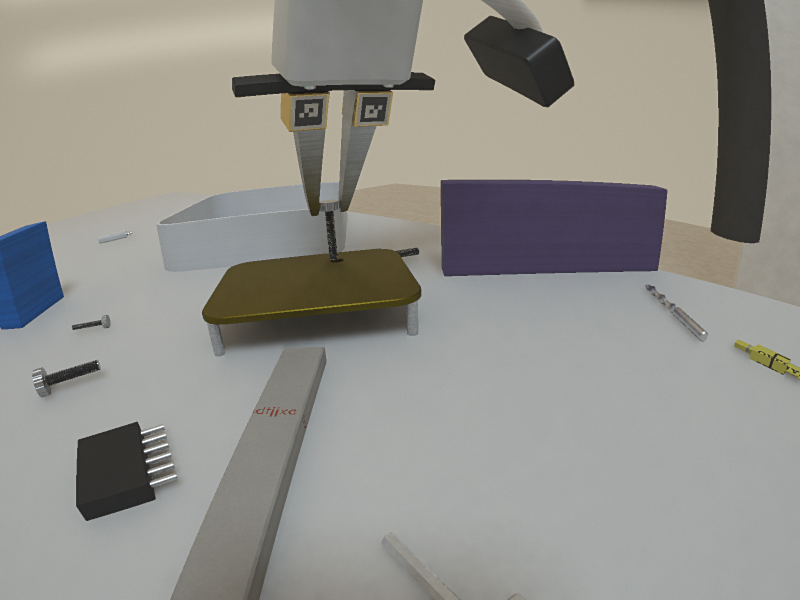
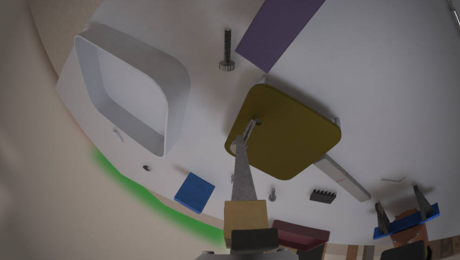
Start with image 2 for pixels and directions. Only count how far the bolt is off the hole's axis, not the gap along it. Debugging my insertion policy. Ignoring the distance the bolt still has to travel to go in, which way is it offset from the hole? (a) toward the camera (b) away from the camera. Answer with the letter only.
b
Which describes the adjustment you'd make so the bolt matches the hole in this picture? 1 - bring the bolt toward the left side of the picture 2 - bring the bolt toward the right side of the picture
2
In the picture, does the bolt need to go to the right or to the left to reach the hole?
It needs to go to the right.
